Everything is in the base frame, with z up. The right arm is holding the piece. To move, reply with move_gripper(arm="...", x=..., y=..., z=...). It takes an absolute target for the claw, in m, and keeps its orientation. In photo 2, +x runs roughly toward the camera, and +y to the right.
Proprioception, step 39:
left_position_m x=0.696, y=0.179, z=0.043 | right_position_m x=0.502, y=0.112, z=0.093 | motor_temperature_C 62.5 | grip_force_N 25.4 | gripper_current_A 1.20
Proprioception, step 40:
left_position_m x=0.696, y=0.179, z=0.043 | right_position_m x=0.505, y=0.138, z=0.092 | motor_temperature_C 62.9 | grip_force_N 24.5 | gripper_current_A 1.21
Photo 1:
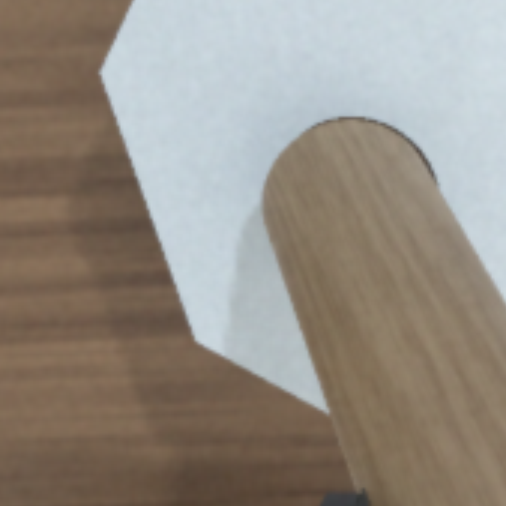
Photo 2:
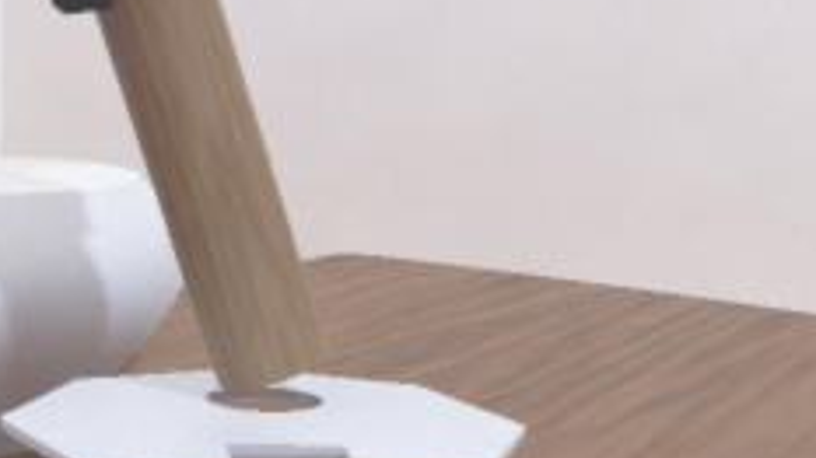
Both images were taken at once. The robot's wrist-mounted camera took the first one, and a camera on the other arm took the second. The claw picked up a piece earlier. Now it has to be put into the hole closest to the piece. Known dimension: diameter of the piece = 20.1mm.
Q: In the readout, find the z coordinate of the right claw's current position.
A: 0.092
